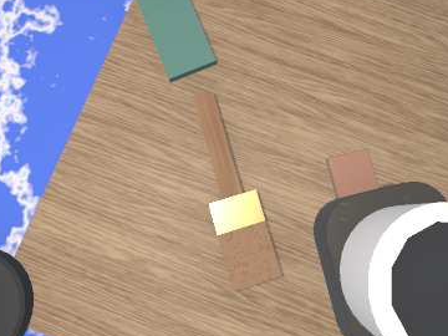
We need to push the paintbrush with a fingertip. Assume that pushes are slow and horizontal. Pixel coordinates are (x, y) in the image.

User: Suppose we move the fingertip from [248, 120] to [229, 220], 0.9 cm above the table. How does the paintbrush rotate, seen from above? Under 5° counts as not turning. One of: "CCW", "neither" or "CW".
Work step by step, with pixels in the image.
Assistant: In the image, it goes mostly down.
The center of mass is at [233, 200].
The push's line passes through the center of mass.
Pushing down, through the center of mass, slides it with almost no turn.
Answer: neither
